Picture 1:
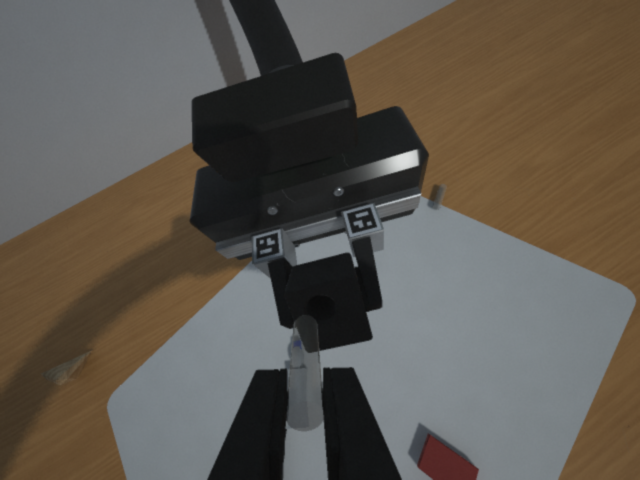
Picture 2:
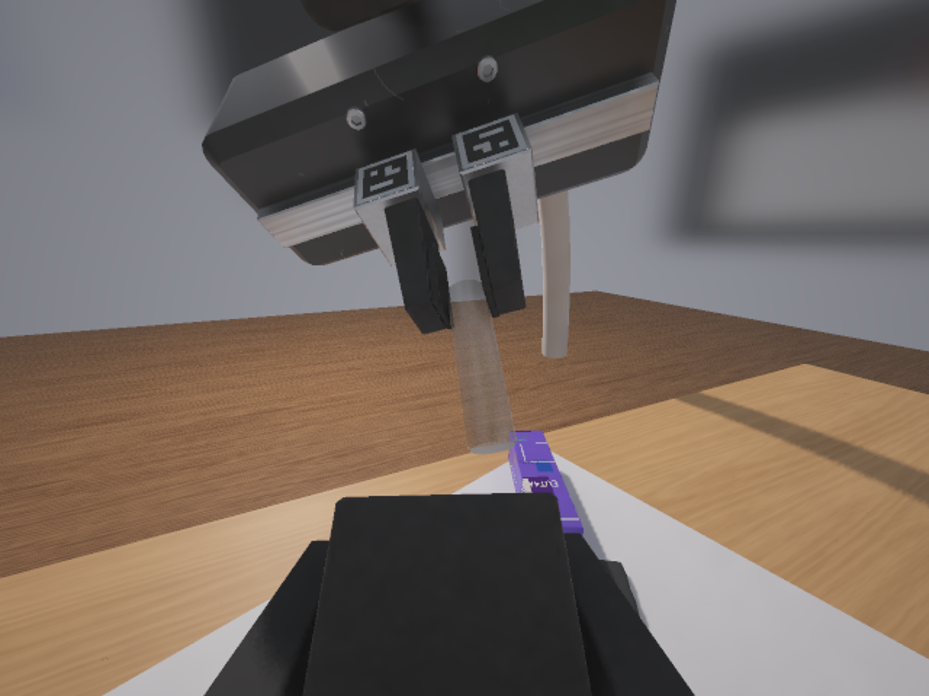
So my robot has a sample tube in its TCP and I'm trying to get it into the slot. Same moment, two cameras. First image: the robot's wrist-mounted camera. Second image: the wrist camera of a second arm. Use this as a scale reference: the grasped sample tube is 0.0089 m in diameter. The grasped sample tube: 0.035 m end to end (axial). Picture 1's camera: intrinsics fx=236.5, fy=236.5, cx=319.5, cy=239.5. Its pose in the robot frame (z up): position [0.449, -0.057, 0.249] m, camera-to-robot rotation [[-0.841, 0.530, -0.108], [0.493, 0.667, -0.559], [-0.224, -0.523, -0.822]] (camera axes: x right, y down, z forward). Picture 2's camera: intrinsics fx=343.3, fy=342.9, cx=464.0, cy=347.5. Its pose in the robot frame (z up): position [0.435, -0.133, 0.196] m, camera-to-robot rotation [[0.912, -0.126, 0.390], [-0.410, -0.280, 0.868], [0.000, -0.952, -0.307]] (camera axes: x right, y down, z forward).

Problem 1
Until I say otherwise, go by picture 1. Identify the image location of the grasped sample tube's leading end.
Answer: (305, 324)

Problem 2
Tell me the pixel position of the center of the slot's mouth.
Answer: (321, 309)

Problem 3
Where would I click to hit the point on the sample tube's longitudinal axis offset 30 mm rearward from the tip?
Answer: (305, 395)

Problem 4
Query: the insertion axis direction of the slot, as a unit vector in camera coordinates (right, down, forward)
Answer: [0.02, -0.33, 0.94]

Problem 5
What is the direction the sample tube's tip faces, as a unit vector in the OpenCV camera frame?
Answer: [-0.06, -0.25, 0.97]

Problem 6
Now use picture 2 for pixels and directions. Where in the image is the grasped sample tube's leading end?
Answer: (492, 447)

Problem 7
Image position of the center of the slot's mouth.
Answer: (462, 509)

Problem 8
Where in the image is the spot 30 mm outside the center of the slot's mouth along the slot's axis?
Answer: (459, 355)

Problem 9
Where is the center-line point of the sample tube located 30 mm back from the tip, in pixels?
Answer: (469, 311)

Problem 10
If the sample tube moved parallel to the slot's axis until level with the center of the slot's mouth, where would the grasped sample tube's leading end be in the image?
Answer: (497, 506)

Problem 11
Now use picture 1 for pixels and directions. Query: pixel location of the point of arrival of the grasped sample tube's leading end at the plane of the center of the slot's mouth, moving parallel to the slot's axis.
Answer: (307, 309)

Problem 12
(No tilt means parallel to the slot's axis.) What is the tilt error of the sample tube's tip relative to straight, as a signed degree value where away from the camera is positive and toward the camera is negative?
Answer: +5.4°

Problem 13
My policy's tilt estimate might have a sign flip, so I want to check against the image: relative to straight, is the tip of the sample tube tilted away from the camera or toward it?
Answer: The tip is tilted away from the camera.

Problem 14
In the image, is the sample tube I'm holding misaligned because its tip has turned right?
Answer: No

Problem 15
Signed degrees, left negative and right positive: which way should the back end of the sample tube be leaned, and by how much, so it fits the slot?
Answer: -4.1°

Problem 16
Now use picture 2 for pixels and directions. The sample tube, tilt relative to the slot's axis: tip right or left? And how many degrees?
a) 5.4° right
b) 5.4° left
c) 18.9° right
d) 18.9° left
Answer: a

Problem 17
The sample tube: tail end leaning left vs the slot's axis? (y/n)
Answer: yes
